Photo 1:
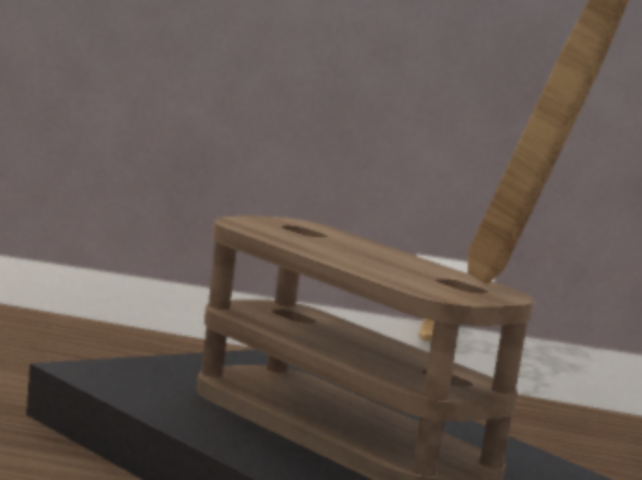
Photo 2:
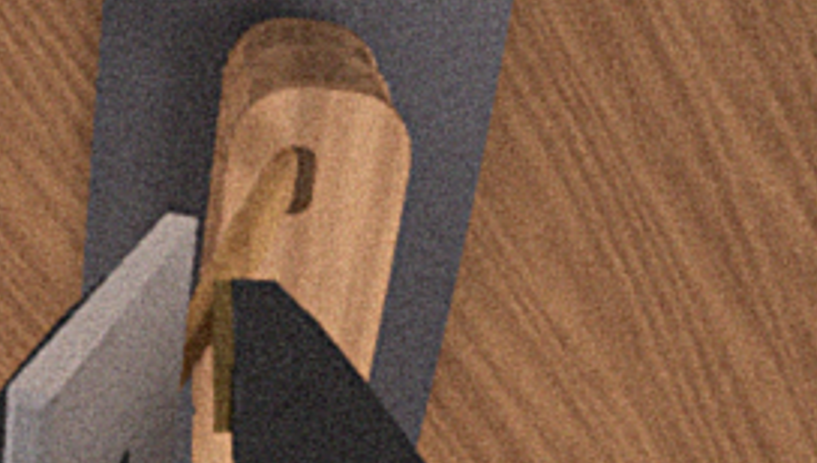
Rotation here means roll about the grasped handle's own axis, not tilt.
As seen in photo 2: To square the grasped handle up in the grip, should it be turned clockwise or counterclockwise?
Counterclockwise
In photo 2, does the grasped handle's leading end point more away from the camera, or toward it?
Away
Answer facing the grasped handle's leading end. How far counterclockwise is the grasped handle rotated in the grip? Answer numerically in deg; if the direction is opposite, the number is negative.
5
